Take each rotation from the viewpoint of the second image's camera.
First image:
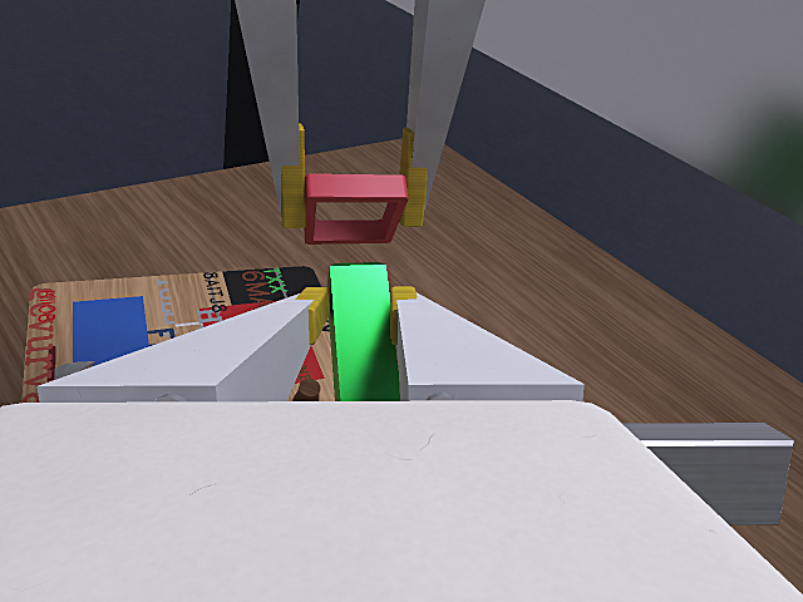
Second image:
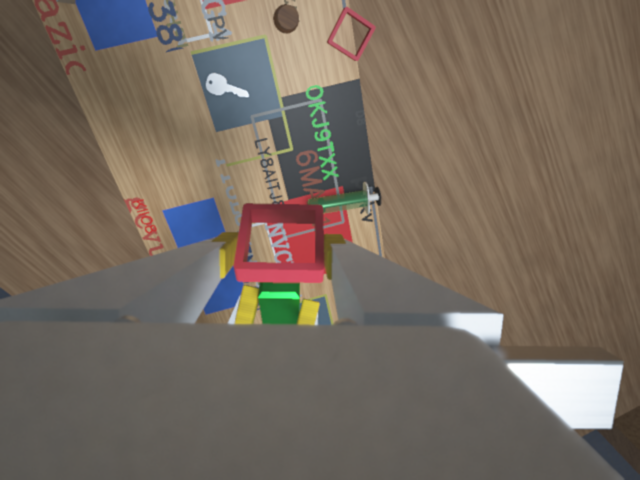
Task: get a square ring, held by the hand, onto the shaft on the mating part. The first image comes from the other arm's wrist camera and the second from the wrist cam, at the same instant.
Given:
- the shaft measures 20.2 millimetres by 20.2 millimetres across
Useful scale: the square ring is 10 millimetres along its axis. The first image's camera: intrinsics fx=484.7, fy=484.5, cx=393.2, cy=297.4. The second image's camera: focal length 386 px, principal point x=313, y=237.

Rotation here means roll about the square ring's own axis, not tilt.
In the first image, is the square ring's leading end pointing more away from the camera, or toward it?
toward
